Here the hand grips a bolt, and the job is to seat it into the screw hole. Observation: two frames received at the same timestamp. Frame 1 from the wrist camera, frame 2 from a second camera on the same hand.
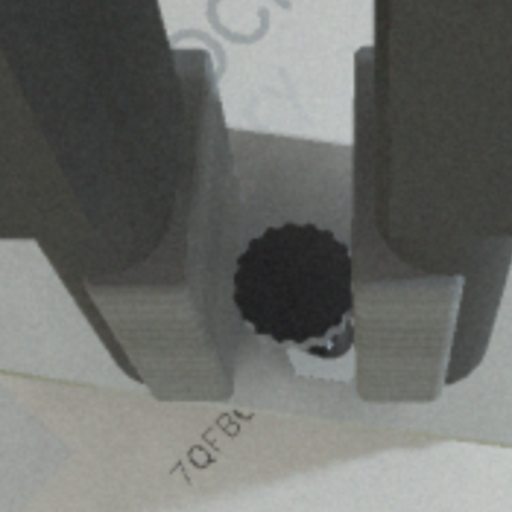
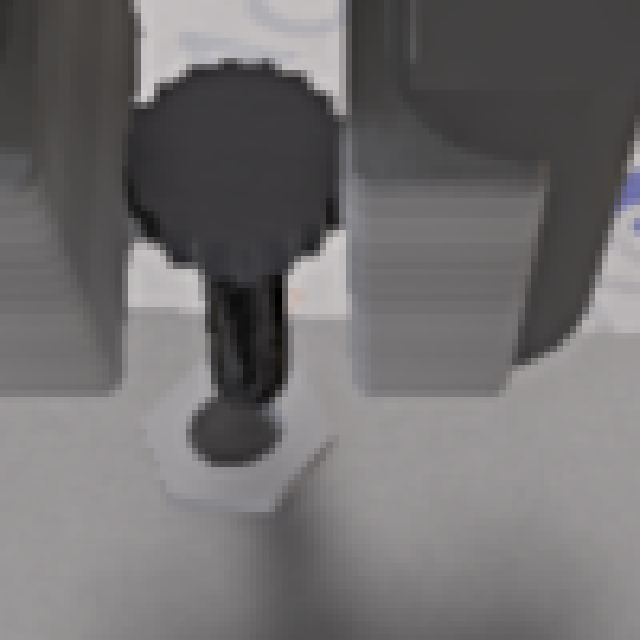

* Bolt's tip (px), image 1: (317, 336)
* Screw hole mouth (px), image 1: (329, 334)
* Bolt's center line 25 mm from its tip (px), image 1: (298, 291)
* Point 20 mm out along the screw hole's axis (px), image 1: (336, 328)
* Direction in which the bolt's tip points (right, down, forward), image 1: [0.03, 0.22, 0.97]
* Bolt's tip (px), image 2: (250, 376)
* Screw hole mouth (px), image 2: (235, 428)
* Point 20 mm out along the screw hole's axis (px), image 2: (192, 251)
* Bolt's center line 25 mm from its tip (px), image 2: (239, 188)
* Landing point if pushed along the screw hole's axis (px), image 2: (260, 420)
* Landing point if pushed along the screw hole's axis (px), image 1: (316, 337)
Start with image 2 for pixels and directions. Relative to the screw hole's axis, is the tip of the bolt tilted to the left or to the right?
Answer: Left
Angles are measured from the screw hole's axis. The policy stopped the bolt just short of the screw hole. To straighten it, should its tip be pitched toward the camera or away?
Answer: Its tip should be pitched toward the camera.
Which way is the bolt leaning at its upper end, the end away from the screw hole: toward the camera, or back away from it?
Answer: Toward the camera
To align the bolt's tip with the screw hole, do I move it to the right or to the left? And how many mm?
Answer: Left, 2 mm
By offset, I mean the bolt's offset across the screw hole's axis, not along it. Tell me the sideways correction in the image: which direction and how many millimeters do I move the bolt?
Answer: Left, 2 mm
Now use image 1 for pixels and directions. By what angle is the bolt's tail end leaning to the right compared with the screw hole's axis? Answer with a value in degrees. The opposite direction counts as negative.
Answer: -7
